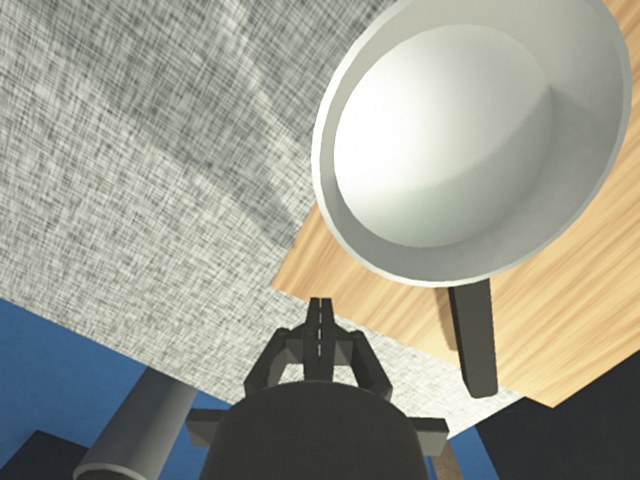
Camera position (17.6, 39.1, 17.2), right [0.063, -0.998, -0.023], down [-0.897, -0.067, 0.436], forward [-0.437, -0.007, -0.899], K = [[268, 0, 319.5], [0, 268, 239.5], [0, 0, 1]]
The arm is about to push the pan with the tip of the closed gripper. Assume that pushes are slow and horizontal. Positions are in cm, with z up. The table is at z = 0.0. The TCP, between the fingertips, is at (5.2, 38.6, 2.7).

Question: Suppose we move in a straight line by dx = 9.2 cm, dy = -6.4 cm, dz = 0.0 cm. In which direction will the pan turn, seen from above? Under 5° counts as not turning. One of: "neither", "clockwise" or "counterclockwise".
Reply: neither
